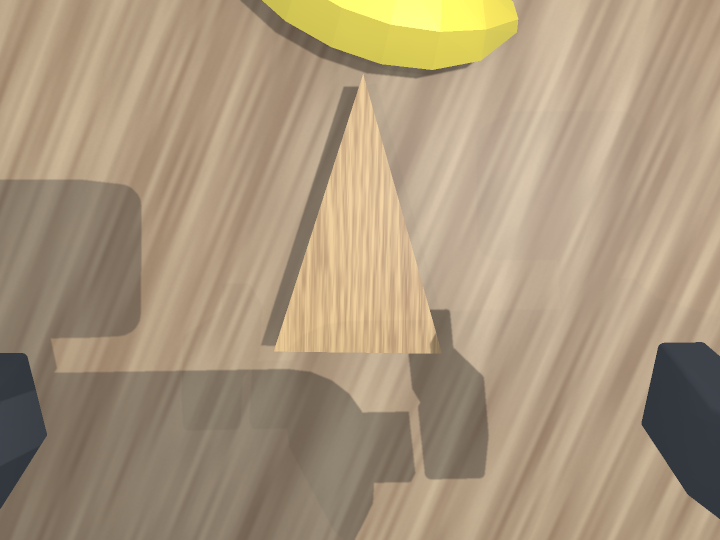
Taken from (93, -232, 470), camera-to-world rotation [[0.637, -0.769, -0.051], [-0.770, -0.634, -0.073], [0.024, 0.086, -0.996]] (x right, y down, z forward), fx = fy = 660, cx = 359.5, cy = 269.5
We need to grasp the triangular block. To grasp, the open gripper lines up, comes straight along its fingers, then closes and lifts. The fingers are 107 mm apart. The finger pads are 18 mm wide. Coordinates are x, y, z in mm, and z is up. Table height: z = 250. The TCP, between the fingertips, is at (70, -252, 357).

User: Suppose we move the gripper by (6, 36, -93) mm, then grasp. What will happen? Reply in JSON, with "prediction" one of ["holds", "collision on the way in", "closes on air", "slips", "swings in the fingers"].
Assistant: {"prediction": "holds"}

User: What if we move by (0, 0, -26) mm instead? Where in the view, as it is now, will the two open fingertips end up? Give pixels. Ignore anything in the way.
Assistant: (94, 362) and (593, 354)

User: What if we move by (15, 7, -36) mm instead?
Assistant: (127, 283) and (596, 277)

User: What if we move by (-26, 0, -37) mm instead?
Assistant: (44, 435) and (504, 427)

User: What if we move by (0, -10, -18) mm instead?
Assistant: (120, 404) and (647, 395)

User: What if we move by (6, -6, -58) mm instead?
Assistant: (172, 332) and (579, 326)
